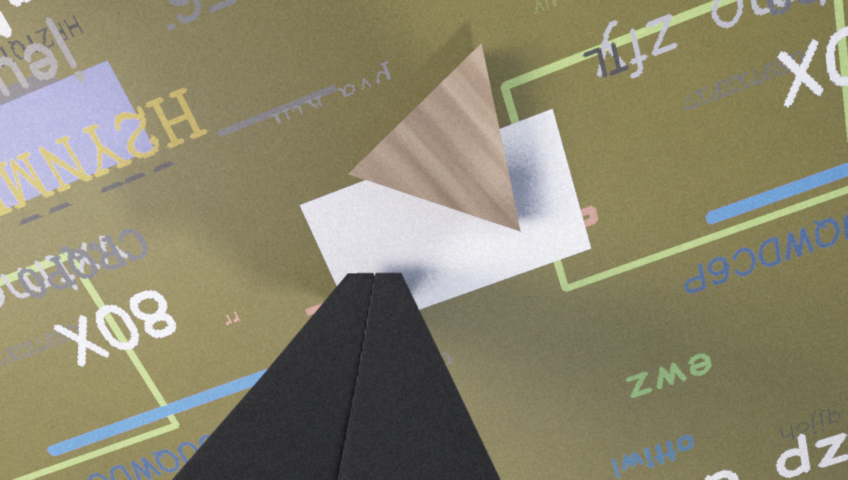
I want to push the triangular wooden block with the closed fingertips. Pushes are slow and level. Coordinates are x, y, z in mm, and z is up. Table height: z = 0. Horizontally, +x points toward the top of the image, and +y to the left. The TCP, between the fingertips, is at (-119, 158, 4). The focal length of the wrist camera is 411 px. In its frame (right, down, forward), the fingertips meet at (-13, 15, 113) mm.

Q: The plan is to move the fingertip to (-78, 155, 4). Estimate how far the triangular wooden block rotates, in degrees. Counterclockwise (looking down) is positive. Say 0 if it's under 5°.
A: -42
